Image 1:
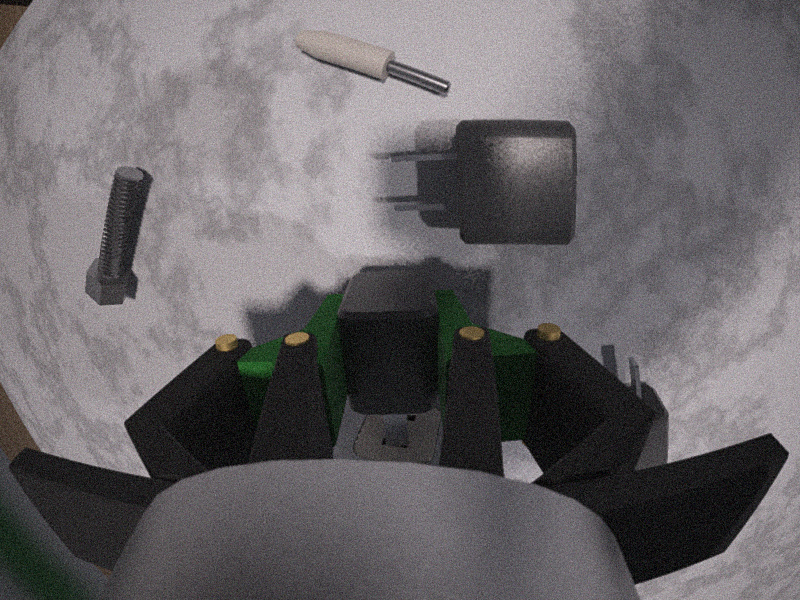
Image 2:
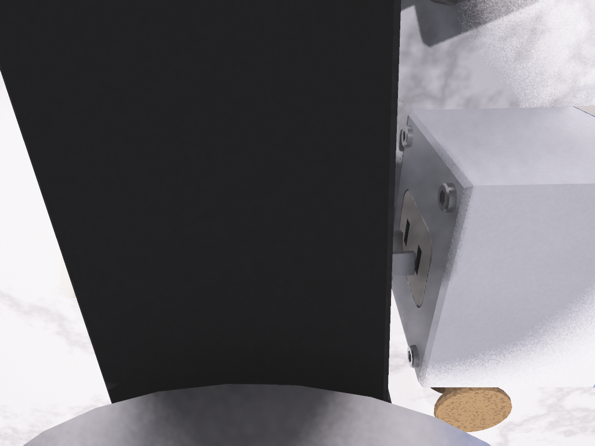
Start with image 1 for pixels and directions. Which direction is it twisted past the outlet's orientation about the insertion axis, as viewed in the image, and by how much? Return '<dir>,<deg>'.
counterclockwise,11
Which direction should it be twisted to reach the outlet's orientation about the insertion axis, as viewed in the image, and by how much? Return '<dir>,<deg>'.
clockwise,11
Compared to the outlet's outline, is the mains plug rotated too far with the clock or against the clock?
against
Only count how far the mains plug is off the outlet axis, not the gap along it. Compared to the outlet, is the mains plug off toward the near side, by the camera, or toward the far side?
Toward the near side, 2 mm.
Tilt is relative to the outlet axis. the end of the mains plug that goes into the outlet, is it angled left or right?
right
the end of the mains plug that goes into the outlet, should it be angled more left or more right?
left
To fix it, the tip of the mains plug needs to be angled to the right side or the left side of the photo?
It needs to be angled to the left side.
